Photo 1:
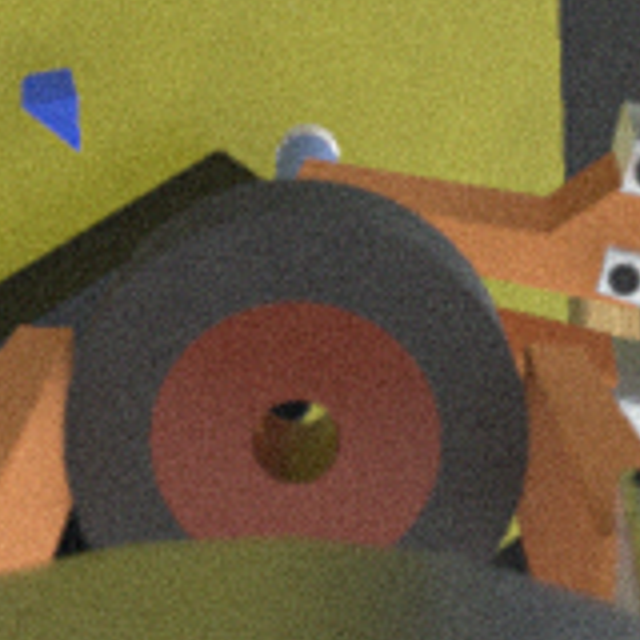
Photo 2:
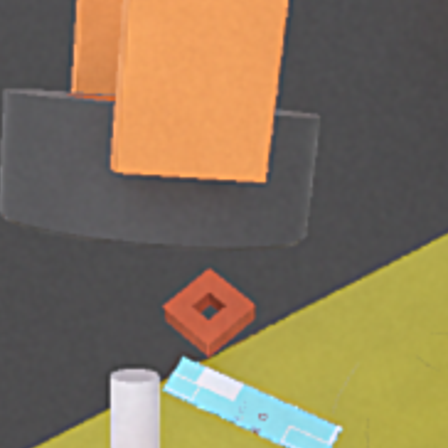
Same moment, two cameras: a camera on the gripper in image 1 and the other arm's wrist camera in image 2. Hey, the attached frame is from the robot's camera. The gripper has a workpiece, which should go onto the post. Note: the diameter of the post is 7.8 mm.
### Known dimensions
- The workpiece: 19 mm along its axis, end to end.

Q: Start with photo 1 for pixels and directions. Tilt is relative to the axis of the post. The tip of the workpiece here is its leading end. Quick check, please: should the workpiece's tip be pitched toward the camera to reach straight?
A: Yes

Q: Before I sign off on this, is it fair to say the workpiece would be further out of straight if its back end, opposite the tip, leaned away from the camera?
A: No

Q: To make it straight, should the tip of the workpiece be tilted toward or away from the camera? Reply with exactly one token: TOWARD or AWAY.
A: TOWARD

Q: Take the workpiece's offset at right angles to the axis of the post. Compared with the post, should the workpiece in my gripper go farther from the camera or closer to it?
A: It should go farther from the camera.

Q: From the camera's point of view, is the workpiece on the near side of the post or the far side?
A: The near side.
